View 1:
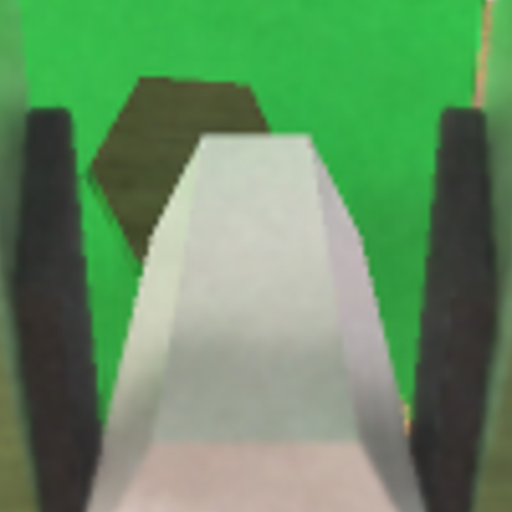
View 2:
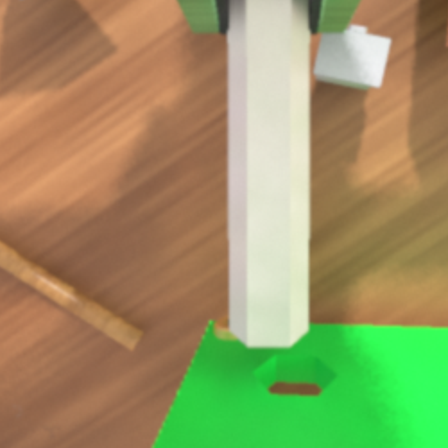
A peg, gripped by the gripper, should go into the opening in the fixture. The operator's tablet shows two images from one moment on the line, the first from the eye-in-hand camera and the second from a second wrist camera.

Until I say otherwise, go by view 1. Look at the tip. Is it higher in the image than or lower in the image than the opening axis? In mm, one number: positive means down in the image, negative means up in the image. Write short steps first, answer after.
Tip at [256, 235], opening at [190, 183]
Gap along the axis ≈ 6.7 mm
Pushed straight in, it lands at [256, 217]
Its miss has a component of 34.8 px down in the image
Scale that way ≈ 15.71 px/mm
Offset = 34.8 / 15.71 = 2.2 mm
Answer: 2.2
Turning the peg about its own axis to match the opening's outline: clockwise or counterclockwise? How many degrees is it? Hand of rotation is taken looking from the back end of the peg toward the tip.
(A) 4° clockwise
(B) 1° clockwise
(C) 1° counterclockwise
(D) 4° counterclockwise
A
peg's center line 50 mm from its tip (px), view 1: [256, 441]
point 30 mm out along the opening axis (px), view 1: [175, 270]
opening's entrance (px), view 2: [295, 373]
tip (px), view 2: [268, 330]
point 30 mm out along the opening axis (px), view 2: [295, 199]
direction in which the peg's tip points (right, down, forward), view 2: [0.00, 1.00, 0.05]
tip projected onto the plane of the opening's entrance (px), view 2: [268, 367]
